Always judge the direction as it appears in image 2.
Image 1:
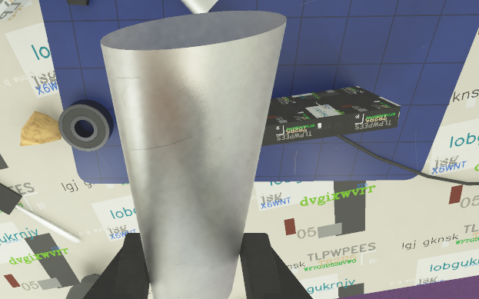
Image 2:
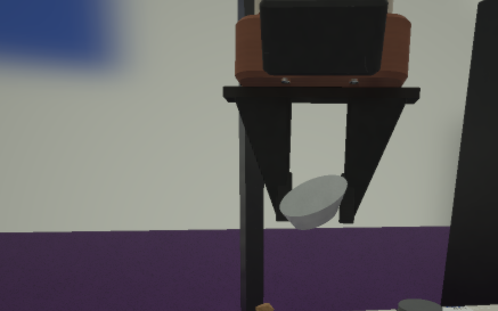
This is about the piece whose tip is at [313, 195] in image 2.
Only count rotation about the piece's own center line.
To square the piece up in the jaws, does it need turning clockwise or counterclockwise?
clockwise

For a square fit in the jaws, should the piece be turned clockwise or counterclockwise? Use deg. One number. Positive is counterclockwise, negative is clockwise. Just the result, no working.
-26
